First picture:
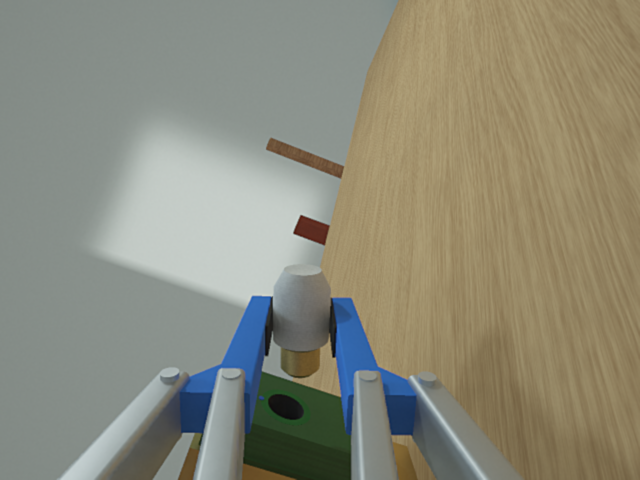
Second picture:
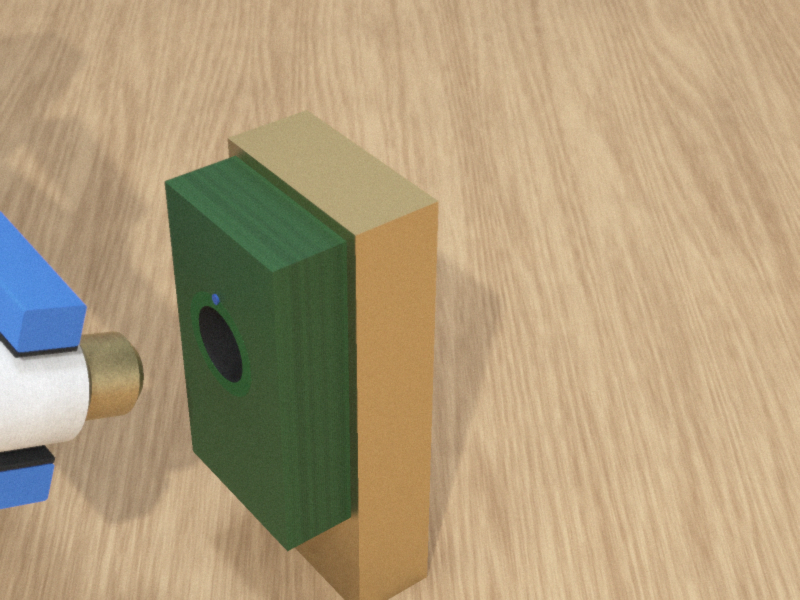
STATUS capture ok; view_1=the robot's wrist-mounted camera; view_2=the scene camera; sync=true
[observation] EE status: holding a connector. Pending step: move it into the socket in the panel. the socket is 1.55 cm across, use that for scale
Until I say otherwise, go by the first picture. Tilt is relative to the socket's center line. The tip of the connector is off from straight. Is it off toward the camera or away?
away

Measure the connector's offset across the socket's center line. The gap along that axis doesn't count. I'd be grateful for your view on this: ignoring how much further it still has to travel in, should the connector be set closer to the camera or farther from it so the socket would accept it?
farther

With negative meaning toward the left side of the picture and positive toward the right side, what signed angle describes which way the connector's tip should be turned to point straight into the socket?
-18.8°

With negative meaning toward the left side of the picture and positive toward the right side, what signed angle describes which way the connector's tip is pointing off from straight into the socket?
+18.8°
